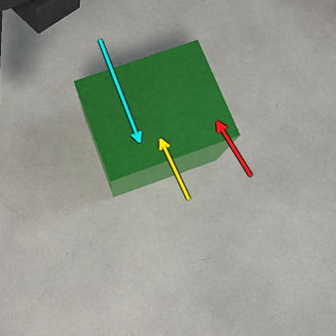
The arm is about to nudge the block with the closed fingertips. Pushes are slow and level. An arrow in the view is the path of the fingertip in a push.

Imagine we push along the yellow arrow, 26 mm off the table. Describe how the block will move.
It slides along with almost no turn.
